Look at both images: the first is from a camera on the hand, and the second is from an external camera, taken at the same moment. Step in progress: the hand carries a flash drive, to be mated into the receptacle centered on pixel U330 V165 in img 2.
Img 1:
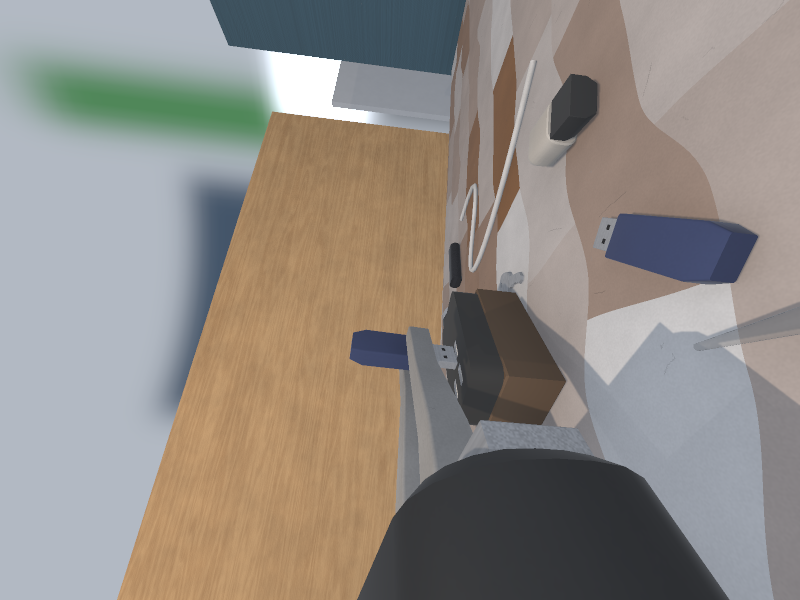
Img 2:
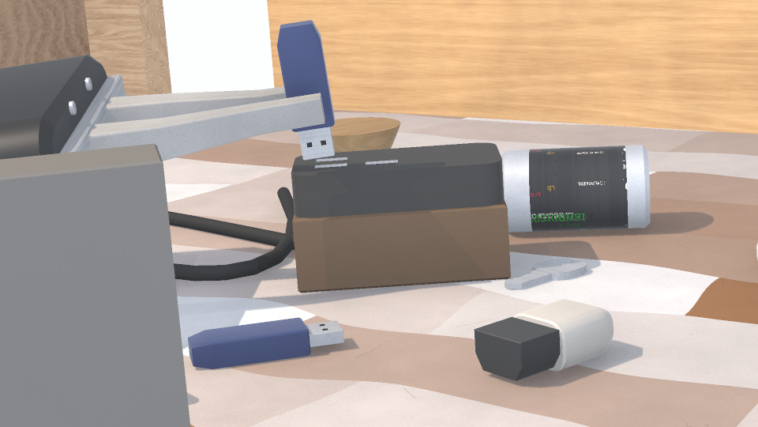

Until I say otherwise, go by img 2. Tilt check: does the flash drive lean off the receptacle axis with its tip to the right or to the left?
Right

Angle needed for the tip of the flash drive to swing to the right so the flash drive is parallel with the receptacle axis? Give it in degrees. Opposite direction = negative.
-5

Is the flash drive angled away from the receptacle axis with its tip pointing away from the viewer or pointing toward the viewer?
Away

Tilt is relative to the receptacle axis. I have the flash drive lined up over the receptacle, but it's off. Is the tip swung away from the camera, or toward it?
Away from the camera.

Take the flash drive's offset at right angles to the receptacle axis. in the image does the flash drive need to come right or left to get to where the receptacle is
right

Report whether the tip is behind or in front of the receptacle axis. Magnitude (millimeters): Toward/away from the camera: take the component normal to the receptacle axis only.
In front, 14.3 mm

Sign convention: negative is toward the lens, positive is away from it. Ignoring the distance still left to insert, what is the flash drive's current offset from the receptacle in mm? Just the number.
-14.3

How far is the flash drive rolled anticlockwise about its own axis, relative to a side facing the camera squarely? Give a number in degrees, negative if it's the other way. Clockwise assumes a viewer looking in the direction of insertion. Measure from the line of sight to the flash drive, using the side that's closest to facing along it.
-4
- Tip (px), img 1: [454, 357]
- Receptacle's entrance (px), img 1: [460, 374]
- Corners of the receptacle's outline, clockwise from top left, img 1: [459, 362], [463, 380], [461, 386], [457, 369]
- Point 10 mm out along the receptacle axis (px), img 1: [441, 372]
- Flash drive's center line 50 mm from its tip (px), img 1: [353, 345]
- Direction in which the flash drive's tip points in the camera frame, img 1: [0.97, 0.14, 0.17]
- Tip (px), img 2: [319, 156]
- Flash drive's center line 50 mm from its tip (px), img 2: [296, 26]
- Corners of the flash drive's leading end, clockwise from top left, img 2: [303, 157], [334, 152], [334, 155], [303, 160]
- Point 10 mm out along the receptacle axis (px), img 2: [328, 140]
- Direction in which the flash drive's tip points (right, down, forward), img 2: [0.15, 0.93, 0.33]
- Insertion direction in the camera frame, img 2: [0.07, 0.97, 0.23]
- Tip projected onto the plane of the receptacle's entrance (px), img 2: [320, 173]
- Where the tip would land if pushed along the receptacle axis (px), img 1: [467, 359]

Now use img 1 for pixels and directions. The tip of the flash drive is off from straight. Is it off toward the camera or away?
away

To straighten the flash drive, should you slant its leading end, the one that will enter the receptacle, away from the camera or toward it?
toward
